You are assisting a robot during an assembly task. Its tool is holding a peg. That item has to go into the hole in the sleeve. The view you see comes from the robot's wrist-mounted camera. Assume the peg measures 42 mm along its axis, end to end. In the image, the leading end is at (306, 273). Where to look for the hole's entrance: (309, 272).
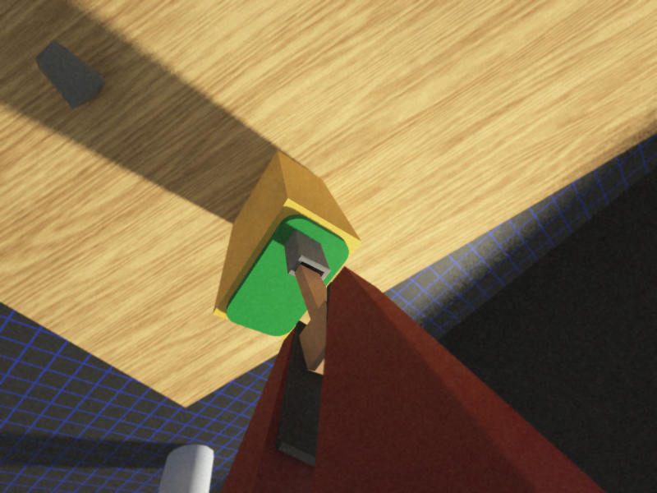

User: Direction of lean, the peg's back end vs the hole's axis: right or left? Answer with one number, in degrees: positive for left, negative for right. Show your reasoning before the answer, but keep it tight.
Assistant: Leading end at (306, 273)
20 mm back along its center line: (320, 304)
If it were straight, that would be at (315, 311)
The difference has a component of 6.1 px right
At about 3.47 px/mm, that's 6.1 / 3.47 = 1.8 mm
Its back end leans asin(1.8 / 20) = 5° that way, so its leading end points left
So: -5
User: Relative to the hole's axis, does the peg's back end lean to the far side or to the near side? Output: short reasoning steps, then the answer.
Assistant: Leading end at (306, 273)
20 mm back along its center line: (320, 304)
If it were straight, that would be at (315, 311)
The difference has a component of 4.6 px to the near side
At about 2.63 px/mm, that's 4.6 / 2.63 = 1.7 mm
Its back end leans asin(1.7 / 20) = 5° that way, so its leading end points to the far side
So: near side
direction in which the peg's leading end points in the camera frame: [-0.26, -0.38, 0.89]
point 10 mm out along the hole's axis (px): (313, 289)
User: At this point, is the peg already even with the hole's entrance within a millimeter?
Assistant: yes
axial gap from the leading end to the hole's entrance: 0.4 mm
